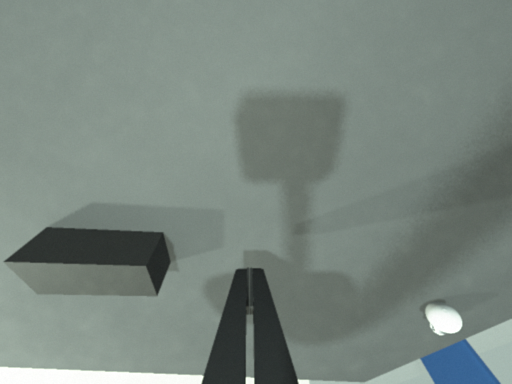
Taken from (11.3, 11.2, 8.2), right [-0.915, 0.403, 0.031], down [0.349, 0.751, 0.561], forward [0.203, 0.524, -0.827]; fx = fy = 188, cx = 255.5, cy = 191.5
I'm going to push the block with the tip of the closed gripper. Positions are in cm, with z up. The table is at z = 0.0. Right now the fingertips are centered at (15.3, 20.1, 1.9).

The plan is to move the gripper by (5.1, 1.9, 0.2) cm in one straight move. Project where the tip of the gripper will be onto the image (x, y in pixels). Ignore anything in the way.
(193, 309)

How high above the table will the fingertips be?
2.1 cm

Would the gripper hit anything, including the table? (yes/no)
no

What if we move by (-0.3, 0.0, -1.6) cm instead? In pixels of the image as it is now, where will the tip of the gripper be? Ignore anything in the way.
(253, 247)

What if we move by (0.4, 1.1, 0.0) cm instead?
(252, 282)
